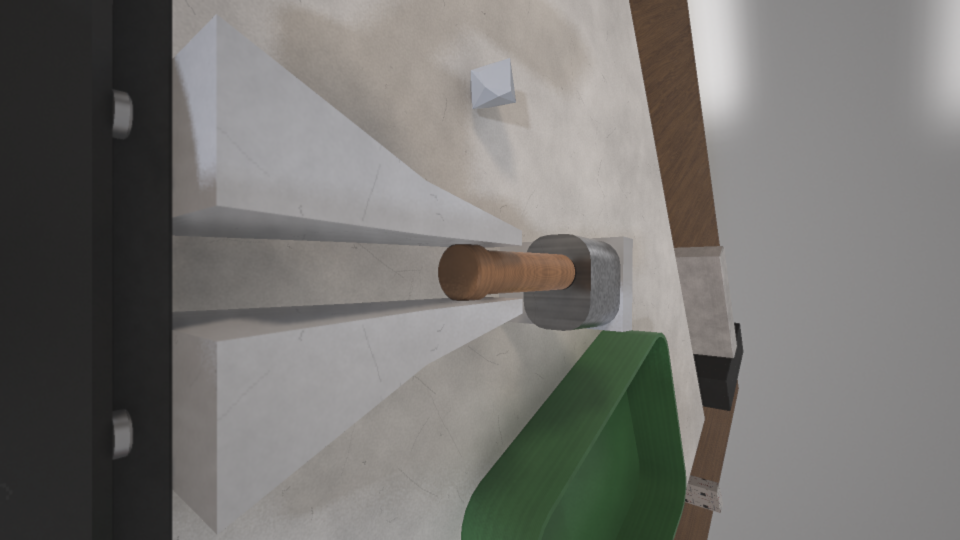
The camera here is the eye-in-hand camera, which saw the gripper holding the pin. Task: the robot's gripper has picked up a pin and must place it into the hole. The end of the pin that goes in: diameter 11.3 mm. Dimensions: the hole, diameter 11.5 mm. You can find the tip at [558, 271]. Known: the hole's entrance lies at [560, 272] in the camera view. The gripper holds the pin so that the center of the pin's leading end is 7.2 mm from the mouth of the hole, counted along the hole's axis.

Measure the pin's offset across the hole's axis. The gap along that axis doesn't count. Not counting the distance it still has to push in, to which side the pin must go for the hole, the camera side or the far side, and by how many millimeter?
To the far side, 3.3 mm.
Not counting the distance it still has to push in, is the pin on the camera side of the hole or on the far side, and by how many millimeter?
On the camera side, 3.3 mm.
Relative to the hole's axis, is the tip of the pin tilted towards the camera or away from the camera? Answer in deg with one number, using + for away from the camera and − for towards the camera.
0.3
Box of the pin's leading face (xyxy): [543, 254, 574, 289]
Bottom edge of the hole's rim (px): [559, 289]
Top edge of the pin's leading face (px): [560, 254]
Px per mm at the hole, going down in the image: 3.0
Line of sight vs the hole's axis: 29.2°
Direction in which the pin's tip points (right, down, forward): [0.64, 0.00, 0.77]
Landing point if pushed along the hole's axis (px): [569, 272]
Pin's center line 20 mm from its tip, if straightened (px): [523, 269]
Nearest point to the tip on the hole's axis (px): [549, 272]
